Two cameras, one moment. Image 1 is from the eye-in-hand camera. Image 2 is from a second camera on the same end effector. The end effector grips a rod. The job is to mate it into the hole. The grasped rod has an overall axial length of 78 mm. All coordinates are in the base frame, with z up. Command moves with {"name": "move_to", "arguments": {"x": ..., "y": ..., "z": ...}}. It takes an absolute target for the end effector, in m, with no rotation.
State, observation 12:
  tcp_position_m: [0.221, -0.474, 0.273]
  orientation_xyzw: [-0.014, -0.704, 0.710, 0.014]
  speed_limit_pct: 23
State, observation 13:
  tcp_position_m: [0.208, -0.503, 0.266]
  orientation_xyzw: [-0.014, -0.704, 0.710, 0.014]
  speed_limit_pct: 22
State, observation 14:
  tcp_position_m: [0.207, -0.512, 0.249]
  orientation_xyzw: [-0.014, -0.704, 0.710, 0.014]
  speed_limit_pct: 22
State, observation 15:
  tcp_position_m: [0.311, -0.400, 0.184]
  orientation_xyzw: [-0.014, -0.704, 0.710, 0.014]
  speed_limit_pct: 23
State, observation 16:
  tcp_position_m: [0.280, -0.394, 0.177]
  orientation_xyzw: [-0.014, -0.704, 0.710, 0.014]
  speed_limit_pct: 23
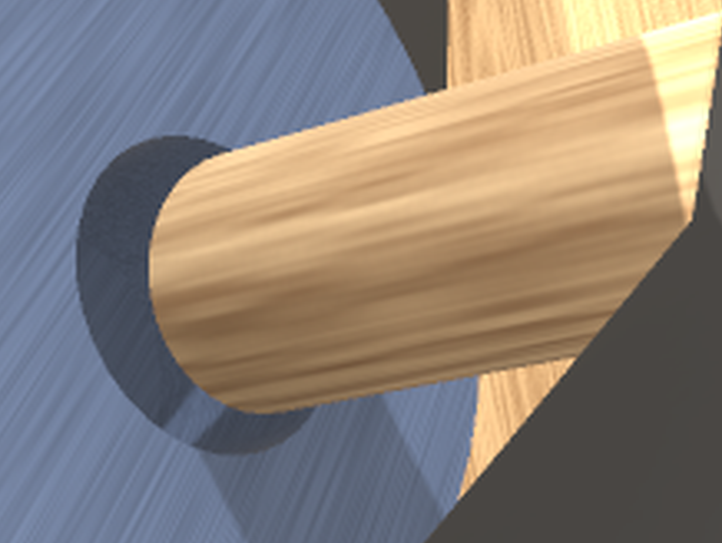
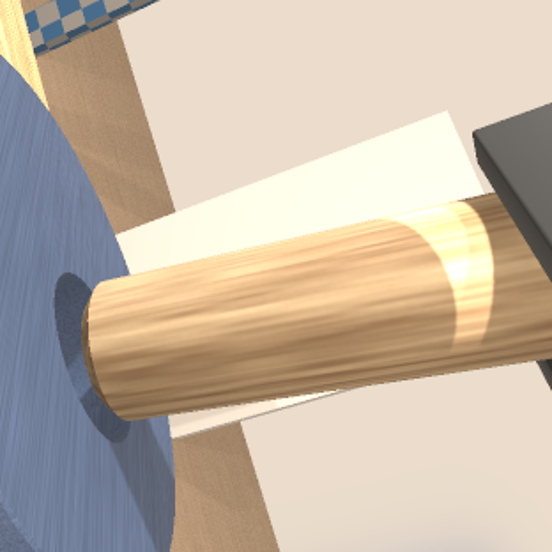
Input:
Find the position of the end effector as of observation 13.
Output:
[0.208, -0.503, 0.266]
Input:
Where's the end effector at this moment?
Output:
[0.280, -0.394, 0.177]
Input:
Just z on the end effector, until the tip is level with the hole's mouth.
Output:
{"name": "move_to", "arguments": {"x": 0.280, "y": -0.394, "z": 0.176}}
